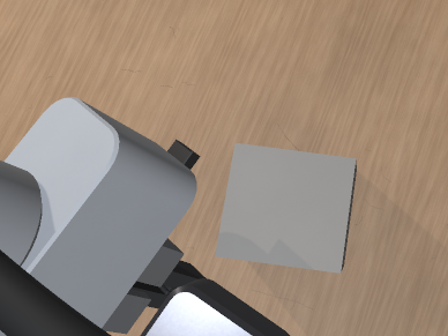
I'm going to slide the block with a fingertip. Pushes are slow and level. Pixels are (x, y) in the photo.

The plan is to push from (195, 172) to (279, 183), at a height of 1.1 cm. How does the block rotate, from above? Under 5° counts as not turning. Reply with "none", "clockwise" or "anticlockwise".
clockwise
